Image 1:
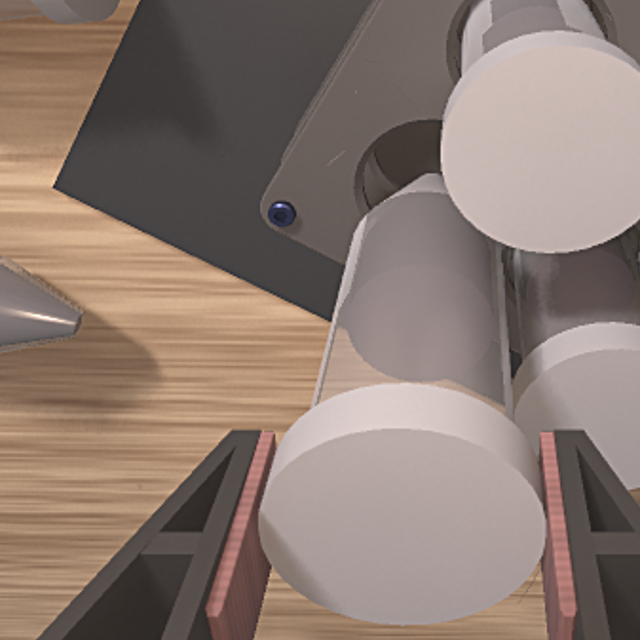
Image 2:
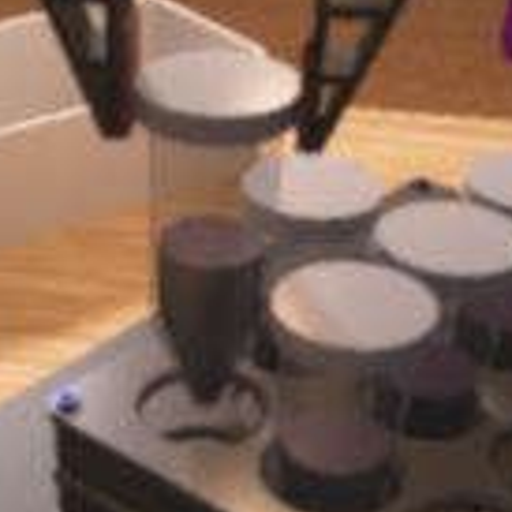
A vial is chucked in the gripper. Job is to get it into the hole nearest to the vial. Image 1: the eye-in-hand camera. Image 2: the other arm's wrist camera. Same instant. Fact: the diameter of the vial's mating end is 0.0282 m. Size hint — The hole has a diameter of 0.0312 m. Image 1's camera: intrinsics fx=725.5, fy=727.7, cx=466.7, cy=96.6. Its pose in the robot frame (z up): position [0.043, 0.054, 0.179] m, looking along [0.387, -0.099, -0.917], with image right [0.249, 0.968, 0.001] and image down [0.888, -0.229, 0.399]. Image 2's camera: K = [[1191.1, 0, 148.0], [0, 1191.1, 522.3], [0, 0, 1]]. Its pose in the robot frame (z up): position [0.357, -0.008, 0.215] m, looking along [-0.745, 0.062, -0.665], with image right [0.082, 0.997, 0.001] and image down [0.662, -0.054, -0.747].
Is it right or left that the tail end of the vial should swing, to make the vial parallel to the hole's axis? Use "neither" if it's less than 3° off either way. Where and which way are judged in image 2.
neither

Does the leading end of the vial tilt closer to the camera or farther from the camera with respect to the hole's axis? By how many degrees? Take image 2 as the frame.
0°

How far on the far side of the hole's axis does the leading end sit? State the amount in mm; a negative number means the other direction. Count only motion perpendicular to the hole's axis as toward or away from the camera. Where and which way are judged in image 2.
1.0

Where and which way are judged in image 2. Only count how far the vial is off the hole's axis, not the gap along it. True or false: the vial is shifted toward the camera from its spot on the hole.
False
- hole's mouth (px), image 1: (432, 190)
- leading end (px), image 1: (432, 187)
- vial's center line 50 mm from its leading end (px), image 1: (418, 353)
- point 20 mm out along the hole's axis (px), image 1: (428, 244)
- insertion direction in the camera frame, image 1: [0.00, -0.40, 0.92]
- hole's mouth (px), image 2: (205, 404)
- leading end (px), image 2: (205, 401)
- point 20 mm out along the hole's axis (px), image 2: (207, 335)
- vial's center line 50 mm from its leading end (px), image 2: (212, 215)
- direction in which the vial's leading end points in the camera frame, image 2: [0.00, 0.75, 0.66]
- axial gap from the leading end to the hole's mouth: 0.2 mm
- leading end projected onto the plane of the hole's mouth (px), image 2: (205, 402)
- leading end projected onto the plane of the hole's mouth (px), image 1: (432, 186)
